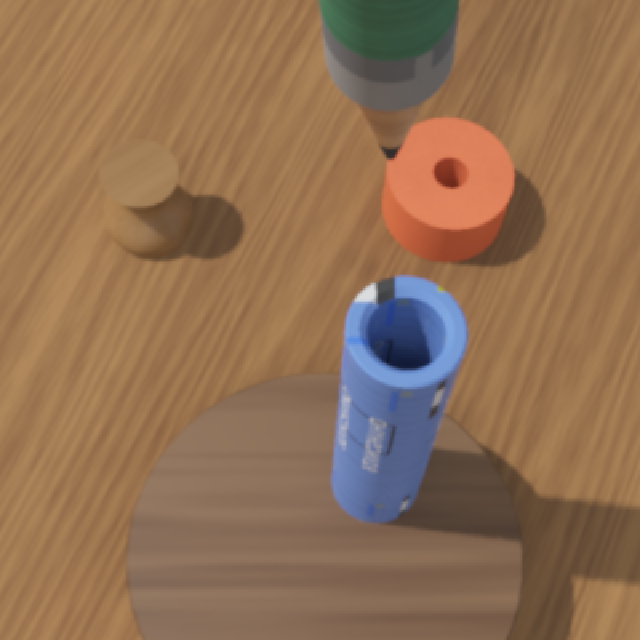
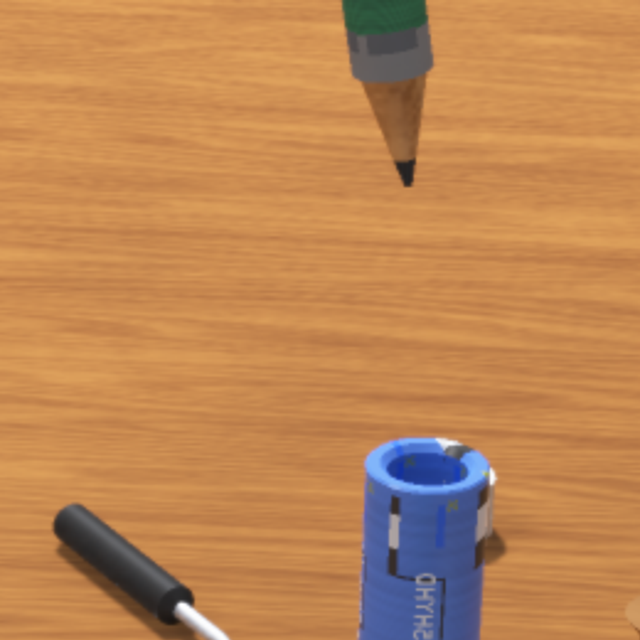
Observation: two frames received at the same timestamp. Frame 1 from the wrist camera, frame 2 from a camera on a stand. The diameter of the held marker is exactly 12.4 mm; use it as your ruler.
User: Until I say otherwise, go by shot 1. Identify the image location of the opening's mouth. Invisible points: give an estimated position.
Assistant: (407, 330)

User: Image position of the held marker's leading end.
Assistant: (391, 155)

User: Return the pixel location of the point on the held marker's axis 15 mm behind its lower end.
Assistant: (390, 73)

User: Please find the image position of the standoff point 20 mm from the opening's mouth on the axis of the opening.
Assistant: (422, 258)

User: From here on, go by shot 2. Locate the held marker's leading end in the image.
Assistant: (408, 186)

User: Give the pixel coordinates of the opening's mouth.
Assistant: (428, 464)

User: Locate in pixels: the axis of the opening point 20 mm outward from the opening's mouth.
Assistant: (434, 348)

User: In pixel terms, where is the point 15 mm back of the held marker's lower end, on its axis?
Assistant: (395, 92)

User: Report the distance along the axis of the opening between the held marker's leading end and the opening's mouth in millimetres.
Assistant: 44.6 mm

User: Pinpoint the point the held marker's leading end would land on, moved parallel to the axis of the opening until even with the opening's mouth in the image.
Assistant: (396, 448)

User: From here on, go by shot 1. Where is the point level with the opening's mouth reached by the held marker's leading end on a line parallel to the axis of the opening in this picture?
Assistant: (365, 344)

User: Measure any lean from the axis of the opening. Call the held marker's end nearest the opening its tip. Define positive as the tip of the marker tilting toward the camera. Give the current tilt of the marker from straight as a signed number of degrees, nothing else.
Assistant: -9

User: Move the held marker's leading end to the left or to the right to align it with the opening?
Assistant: Right

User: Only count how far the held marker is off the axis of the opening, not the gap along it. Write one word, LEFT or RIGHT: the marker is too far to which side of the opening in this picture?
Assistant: LEFT

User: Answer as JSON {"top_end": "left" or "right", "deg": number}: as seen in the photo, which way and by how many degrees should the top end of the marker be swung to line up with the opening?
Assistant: {"top_end": "right", "deg": 4}

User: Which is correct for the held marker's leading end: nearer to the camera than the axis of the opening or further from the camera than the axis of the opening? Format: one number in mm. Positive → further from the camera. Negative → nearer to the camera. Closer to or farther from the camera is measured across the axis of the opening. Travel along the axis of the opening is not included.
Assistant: -3.7

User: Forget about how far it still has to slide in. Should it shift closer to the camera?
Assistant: No
